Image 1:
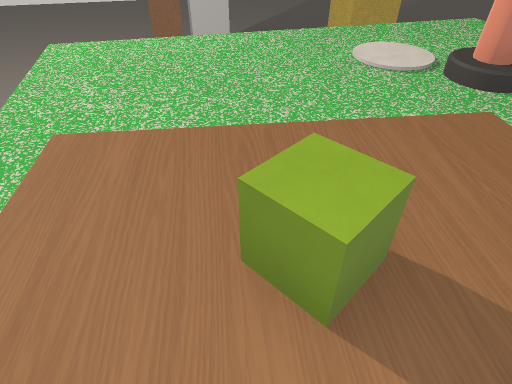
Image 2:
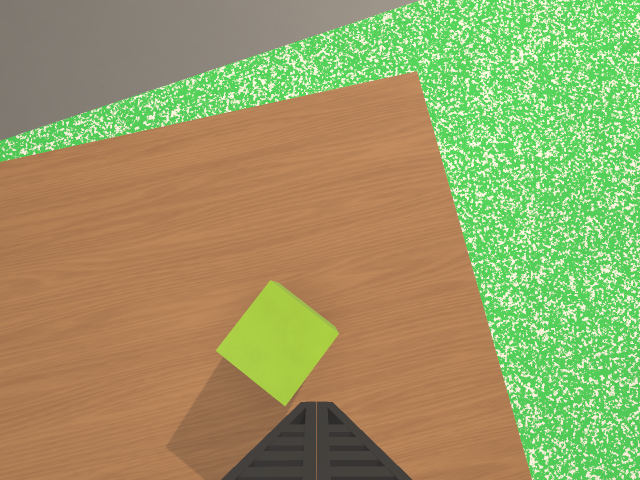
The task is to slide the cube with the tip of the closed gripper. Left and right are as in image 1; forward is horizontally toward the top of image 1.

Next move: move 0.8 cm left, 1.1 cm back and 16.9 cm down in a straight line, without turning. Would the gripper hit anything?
Yes.
